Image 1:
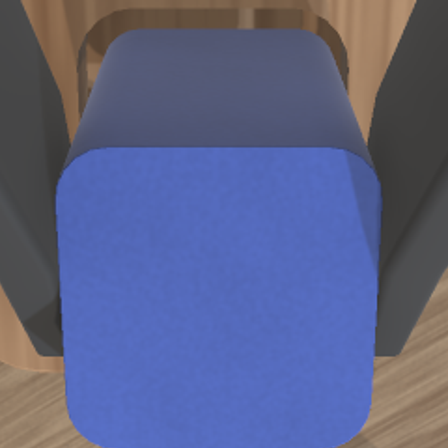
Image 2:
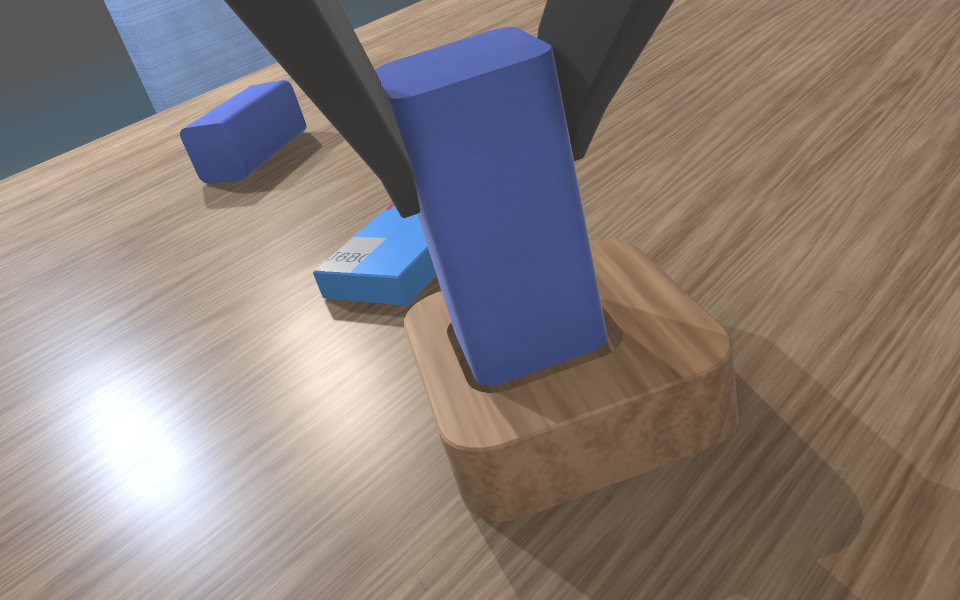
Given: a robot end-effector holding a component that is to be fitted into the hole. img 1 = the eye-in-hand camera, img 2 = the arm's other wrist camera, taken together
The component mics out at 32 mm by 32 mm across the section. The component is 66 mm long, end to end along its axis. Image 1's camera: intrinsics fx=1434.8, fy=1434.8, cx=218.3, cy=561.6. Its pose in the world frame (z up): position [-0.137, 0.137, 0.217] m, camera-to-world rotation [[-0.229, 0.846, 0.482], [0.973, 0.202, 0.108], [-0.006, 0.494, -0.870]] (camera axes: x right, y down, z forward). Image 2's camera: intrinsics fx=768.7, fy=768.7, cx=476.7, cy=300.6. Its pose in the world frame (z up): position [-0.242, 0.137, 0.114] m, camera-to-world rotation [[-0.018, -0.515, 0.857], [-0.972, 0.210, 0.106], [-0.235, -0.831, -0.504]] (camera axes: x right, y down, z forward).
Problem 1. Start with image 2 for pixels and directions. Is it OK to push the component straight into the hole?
Yes. It's lined up and straight, so slide it straight in.
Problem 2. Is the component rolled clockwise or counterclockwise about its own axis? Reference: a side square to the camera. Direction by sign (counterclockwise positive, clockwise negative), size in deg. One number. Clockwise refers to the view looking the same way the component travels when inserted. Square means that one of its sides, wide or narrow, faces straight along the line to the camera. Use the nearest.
9.5
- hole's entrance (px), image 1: (212, 148)
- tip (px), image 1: (218, 147)
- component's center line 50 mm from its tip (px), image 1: (218, 257)
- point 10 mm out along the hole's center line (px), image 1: (212, 166)
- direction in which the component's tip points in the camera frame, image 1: [0.00, -0.49, 0.87]
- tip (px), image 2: (527, 332)
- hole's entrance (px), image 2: (530, 331)
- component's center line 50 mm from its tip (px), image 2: (477, 137)
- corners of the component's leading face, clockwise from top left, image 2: (450, 322), (566, 281), (614, 343), (480, 391)
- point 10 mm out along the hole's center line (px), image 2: (521, 297)
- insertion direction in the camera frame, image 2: [0.23, 0.83, 0.50]
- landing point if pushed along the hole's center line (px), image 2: (527, 333)
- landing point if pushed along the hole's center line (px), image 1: (218, 147)
